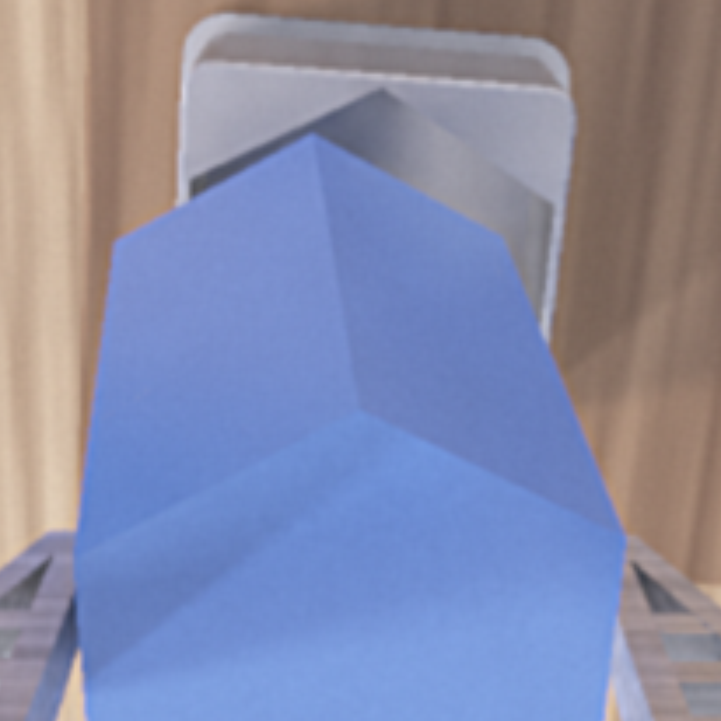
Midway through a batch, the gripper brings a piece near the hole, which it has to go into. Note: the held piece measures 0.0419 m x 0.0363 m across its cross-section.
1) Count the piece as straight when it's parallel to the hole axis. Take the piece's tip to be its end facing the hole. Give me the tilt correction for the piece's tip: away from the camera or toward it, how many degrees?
Away from the camera, 8°
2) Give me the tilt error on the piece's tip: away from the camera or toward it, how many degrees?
Toward the camera, 8°
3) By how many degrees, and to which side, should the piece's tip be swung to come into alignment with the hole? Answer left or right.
5 degrees, right
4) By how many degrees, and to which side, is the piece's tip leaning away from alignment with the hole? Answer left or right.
5 degrees, left
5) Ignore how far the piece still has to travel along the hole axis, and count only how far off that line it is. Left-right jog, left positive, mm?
-5.5 mm
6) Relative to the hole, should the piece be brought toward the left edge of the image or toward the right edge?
It should be brought toward the right edge.
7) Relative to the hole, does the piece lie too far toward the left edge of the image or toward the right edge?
It lies too far toward the left edge.
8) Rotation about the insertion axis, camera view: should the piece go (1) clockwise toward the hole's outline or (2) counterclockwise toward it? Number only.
1
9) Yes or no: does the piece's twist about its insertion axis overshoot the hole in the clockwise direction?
No
